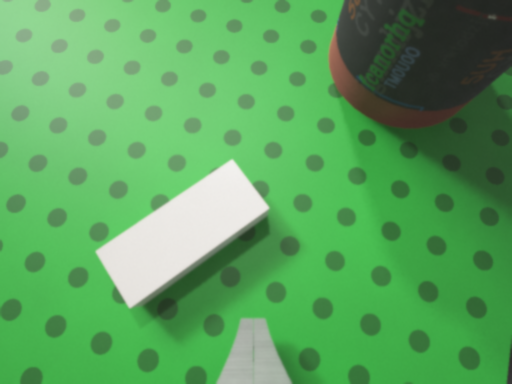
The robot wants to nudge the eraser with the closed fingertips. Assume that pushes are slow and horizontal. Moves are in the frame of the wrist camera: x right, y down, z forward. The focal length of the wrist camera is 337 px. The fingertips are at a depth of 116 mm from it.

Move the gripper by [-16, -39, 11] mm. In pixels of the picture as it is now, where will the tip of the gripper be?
[209, 212]

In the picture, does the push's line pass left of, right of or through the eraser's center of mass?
Right of it

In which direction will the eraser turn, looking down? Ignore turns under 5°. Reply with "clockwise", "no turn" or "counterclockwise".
counterclockwise
